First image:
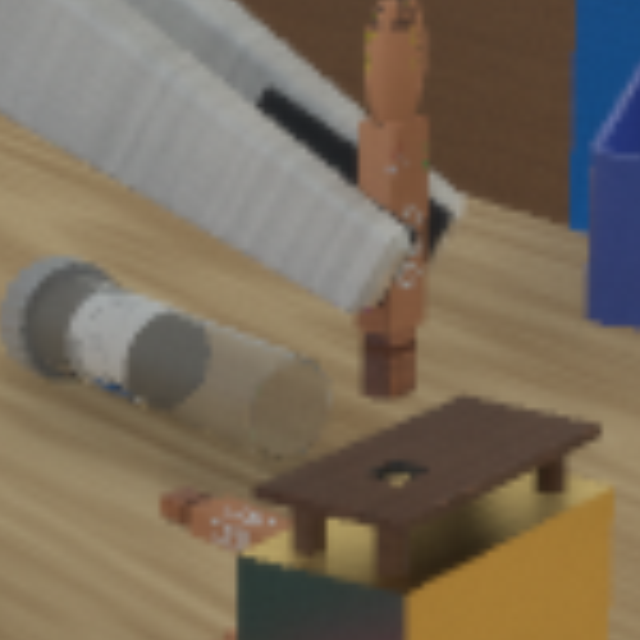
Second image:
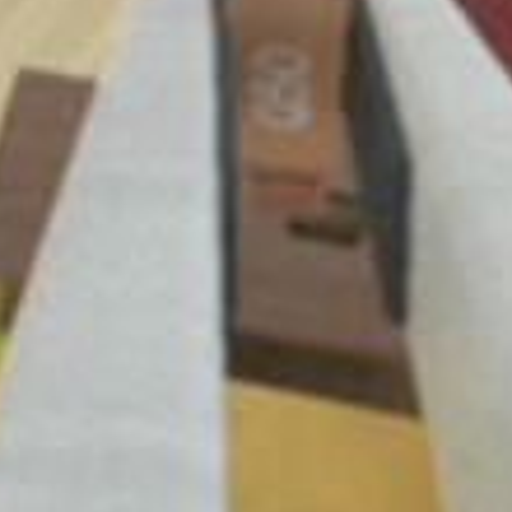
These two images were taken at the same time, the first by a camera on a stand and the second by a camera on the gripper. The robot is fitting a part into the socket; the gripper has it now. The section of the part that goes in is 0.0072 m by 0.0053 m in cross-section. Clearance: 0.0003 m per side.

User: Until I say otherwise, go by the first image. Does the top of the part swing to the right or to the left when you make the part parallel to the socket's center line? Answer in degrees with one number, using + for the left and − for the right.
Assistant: 0
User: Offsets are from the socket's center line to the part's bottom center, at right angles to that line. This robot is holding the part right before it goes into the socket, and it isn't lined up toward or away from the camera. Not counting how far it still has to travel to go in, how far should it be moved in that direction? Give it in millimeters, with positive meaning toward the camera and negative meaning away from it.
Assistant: +5 mm
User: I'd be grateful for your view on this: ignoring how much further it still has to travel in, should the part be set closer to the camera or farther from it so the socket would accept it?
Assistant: closer
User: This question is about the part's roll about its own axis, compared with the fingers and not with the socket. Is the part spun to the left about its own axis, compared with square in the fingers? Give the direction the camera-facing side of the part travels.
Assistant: Yes
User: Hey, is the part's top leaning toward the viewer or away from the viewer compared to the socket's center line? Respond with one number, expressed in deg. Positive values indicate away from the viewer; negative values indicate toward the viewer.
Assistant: 1
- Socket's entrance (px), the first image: [397, 471]
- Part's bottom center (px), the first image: [388, 393]
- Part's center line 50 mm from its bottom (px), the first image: [395, 43]
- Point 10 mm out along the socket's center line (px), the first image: [398, 403]
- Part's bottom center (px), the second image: [286, 195]
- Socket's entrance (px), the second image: [326, 215]
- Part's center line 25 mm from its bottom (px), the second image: [287, 38]
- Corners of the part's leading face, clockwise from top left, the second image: [253, 166], [326, 176], [321, 224], [246, 214]
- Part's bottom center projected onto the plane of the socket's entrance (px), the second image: [284, 246]
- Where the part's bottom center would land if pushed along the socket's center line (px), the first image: [387, 459]
